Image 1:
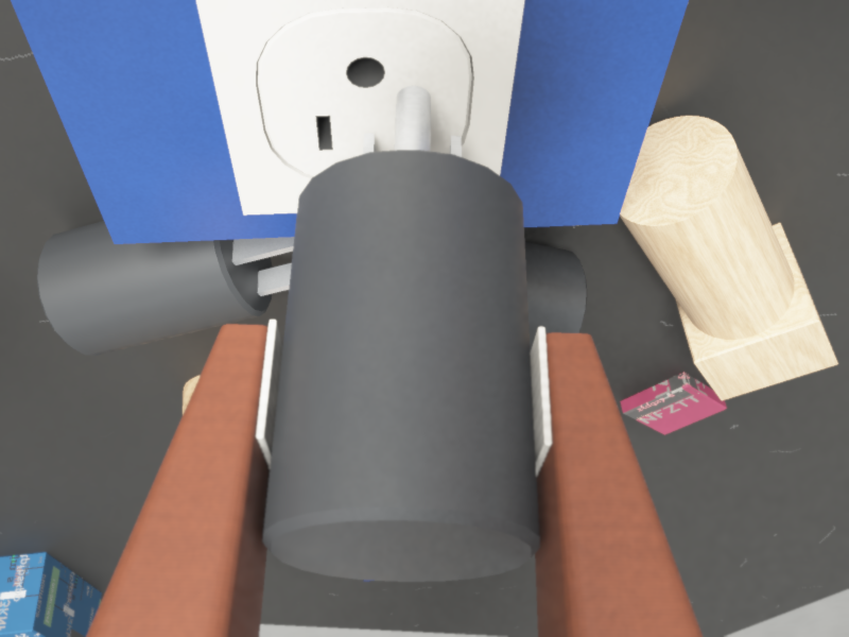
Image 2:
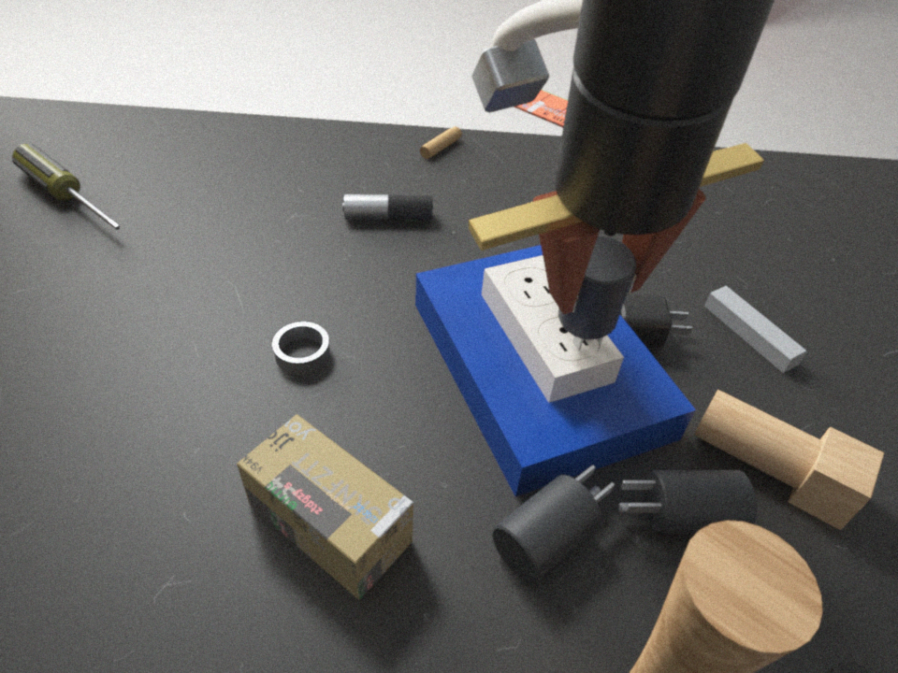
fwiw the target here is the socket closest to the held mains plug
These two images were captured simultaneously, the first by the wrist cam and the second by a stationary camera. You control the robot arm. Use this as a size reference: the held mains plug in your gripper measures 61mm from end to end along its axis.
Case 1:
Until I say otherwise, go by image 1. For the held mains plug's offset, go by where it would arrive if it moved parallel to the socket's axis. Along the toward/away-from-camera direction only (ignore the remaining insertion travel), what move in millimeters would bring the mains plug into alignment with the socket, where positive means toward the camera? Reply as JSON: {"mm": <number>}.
{"mm": 2.7}
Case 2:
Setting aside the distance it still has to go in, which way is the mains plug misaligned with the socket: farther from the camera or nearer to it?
Farther
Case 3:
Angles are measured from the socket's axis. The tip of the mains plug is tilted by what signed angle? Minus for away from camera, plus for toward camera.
+5°
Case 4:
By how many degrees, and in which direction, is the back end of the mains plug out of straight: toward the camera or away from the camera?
5°, away from the camera
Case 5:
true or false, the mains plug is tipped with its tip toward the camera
true
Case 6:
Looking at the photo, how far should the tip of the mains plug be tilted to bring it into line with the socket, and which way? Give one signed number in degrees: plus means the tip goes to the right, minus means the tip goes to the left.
-5°
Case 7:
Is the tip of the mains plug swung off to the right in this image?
Yes.
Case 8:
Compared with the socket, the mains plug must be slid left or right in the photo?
Left
